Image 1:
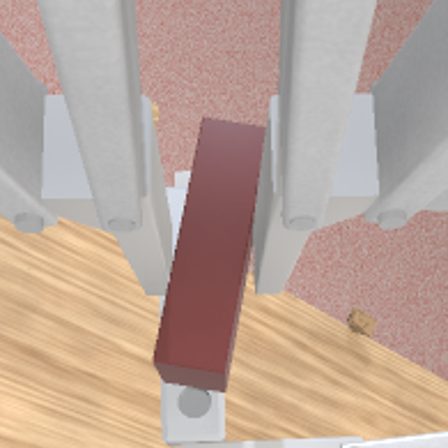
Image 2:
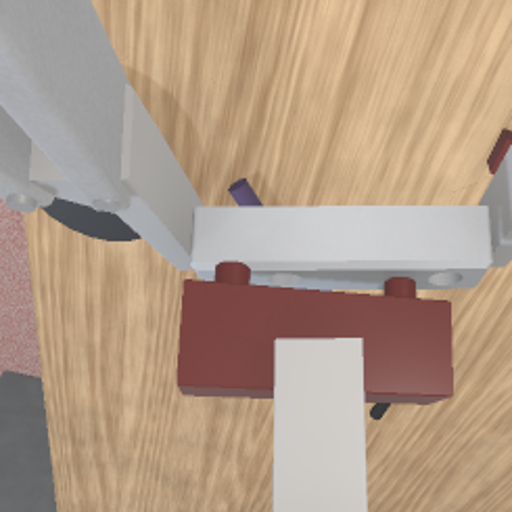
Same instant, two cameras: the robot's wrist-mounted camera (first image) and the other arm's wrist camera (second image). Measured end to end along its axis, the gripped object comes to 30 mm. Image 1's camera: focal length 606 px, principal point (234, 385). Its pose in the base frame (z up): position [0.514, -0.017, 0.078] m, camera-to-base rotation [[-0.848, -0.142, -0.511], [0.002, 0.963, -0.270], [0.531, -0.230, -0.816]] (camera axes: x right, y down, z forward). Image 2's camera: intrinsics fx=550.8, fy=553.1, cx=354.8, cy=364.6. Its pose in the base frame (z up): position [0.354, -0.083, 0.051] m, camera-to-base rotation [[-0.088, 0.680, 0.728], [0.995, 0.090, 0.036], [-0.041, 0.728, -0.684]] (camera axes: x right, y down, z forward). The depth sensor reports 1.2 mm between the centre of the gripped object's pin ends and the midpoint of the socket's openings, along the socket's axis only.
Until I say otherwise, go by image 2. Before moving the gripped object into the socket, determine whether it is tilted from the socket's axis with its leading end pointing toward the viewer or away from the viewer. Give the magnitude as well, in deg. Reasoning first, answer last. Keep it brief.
If it were straight, the gripped object would be seen about 68° from end-on
It's seen about 70° from end-on
Its rear end leans 70 - 68 = 2° away from the viewer, so its leading end points toward the viewer
Answer: Toward, 2°
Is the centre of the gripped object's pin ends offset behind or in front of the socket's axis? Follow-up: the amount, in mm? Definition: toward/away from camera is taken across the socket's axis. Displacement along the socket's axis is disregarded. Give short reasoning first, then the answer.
Image 2: leading end at (319, 274), socket at (365, 279)
Image 1: leading end at (216, 285), socket at (192, 328)
Let g be the gap along the axis, d the offset away from image 2's camera, and s the offset to the right in image 2
s ≈ -11.5 mm
In image 2 it looks -1.6 mm out along the axis: 0.93 g + 0.36 d + 0.02 s = -1.6
In image 1 it looks 8.3 mm across the axis (right is positive): -0.99 d - 0.12 s = 8.3
Solving: g = 1.2 mm, d = -7.0 mm
Answer: In front, 7.0 mm
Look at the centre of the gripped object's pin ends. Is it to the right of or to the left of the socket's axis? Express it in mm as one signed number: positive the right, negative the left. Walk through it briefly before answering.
Leading end at (319, 274), socket at (365, 279)
Gap along the axis ≈ 1.2 mm
Pushed straight in, it lands at (319, 269)
Its miss has a component of 46.4 px to the left
Scale that way ≈ 4.03 px/mm
Offset = 46.4 / 4.03 = 11.5 mm
Answer: -11.5
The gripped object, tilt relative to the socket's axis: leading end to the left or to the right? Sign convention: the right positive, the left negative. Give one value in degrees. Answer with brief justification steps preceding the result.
Leading end at (319, 274)
10 mm back along its center line: (318, 314)
If it were straight, that would be at (319, 313)
The difference has a component of 1.0 px to the left
At about 4.21 px/mm, that's 1.0 / 4.21 = 0.2 mm
Its rear end leans asin(0.2 / 10) = 1° that way, so its leading end points to the right
Answer: 1
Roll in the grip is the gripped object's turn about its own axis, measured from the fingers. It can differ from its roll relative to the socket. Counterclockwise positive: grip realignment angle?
+11°
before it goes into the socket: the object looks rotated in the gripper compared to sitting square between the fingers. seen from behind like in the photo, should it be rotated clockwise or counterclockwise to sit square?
counterclockwise
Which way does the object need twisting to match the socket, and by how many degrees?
Counterclockwise, 12°
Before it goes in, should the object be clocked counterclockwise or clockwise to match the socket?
counterclockwise
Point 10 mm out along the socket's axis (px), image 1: (191, 317)
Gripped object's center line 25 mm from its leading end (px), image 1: (213, 247)
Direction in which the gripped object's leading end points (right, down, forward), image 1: [0.00, 0.20, 0.98]
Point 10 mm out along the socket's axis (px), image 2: (366, 317)
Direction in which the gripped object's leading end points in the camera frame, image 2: [0.01, -0.98, 0.19]
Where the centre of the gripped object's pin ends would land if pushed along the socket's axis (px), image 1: (216, 287)
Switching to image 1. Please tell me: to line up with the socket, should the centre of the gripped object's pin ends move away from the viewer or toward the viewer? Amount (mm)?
Toward, 11.3 mm
